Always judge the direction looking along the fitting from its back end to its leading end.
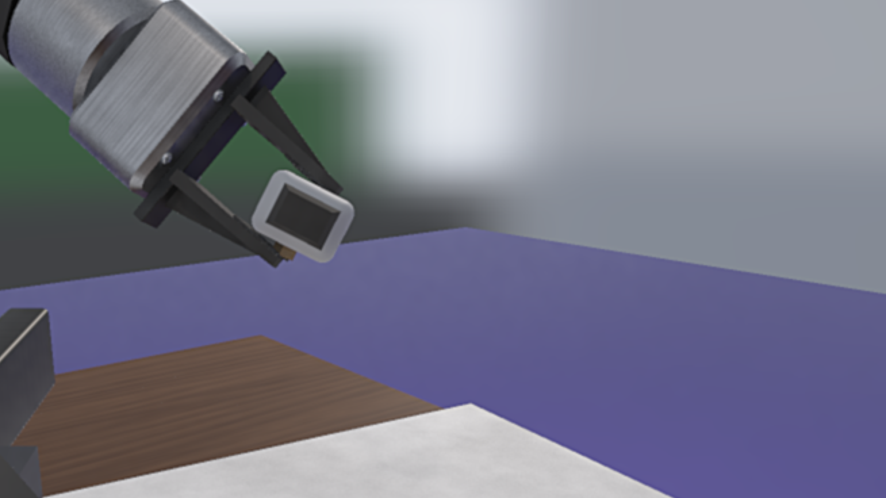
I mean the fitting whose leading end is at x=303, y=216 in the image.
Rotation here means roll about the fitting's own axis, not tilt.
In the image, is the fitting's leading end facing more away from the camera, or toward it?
toward

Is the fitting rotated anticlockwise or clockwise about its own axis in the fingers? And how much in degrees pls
14 deg clockwise
